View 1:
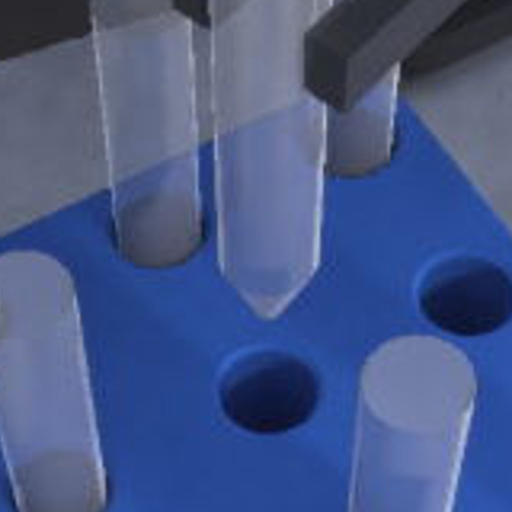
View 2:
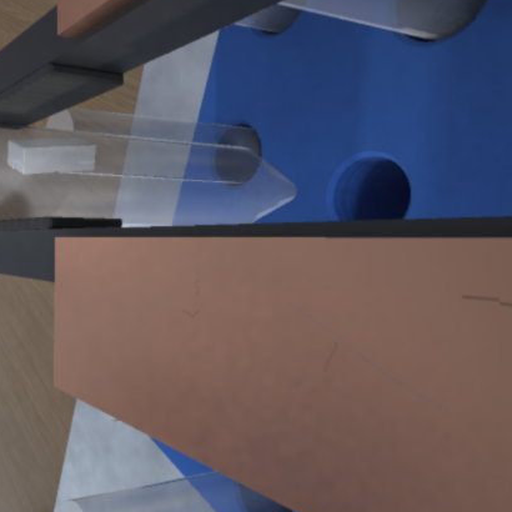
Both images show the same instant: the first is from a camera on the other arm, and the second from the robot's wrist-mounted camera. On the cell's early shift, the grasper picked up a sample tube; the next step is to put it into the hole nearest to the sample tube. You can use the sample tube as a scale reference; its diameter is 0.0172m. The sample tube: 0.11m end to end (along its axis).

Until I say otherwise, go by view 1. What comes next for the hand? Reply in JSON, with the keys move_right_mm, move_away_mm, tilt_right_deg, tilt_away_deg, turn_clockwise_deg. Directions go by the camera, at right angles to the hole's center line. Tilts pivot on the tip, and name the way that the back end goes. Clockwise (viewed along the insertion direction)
{"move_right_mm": 0.1, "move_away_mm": -0.1, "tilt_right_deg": 0, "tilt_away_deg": 0, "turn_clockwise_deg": 0}
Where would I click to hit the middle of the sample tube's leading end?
(268, 309)
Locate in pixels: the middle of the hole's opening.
(267, 388)
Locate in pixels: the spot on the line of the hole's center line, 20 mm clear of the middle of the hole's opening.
(268, 327)
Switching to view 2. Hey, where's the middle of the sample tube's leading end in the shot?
(288, 191)
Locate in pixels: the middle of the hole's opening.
(366, 196)
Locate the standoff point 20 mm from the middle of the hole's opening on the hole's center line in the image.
(306, 192)
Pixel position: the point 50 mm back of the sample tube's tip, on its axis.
(92, 179)
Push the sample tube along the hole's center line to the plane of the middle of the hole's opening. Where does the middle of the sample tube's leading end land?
(366, 195)
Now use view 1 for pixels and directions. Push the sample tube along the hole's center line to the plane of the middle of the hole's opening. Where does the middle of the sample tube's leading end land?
(267, 388)
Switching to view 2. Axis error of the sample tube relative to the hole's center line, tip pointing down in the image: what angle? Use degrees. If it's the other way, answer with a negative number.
0
